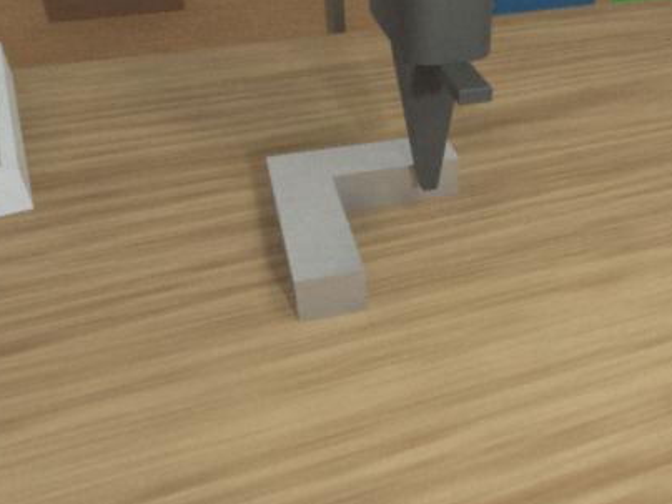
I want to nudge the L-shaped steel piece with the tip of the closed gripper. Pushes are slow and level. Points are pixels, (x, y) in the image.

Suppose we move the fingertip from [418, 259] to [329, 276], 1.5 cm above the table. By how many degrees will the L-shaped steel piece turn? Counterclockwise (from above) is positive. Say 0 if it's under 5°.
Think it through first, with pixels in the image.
In the image, it goes mostly left.
The center of mass is at [344, 203]. Projected to the push's height, it's at [344, 196].
The push's line passes below the center of mass.
Pushing left, below the center of mass, turns it clockwise.
Answer: -12
